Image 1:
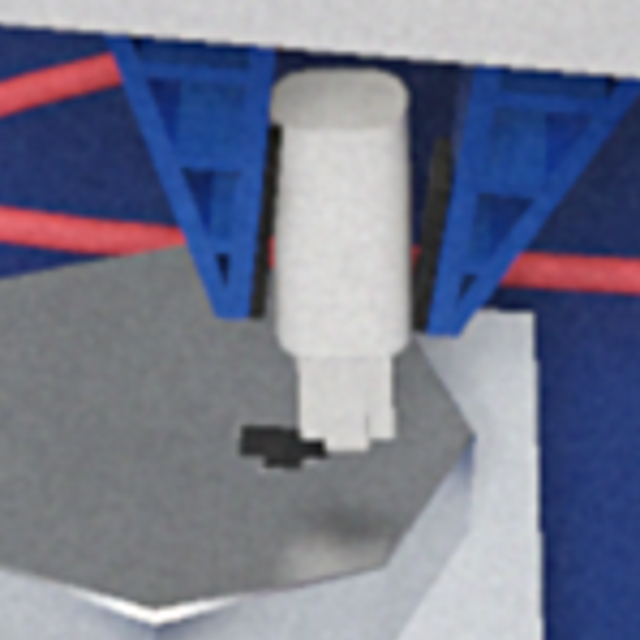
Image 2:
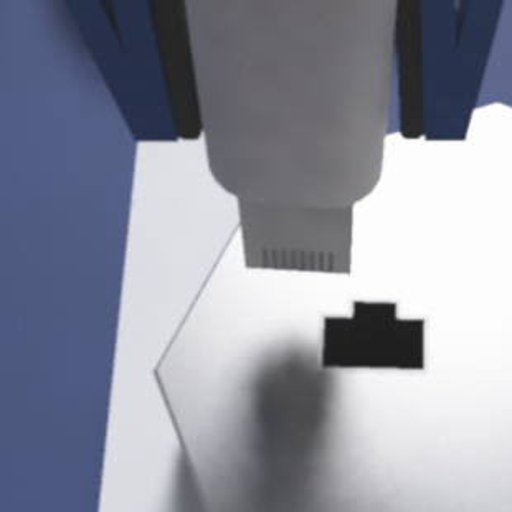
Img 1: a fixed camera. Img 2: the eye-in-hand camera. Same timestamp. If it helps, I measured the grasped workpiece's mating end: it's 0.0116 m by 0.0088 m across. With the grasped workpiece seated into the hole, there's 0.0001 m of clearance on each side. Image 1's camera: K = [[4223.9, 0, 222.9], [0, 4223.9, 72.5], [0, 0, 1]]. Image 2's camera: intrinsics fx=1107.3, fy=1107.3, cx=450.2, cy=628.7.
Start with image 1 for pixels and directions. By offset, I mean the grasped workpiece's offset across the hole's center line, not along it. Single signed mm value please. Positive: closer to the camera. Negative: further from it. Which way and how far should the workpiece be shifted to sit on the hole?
-6
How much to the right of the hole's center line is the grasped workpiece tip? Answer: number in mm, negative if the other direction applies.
8
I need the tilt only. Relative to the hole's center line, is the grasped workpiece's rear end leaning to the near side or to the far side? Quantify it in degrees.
0°
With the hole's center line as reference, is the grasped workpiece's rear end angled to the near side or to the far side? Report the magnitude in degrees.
0°
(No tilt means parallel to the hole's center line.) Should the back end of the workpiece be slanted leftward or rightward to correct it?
It should be slanted rightward.
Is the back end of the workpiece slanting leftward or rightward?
It slants leftward.
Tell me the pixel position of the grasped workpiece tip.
(347, 422)
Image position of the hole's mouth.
(284, 442)
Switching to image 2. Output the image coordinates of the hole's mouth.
(373, 343)
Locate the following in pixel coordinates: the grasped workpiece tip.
(299, 247)
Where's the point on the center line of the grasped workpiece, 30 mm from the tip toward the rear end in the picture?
(293, 25)
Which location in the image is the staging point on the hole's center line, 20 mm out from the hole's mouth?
(371, 232)
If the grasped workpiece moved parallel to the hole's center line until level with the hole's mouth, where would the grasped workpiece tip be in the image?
(305, 294)
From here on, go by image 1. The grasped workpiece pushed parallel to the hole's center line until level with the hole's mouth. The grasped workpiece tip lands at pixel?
(345, 475)
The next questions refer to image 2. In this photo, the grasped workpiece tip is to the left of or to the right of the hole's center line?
left
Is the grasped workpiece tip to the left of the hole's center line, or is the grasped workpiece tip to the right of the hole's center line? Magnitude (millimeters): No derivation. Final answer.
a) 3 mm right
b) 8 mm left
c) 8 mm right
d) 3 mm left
b
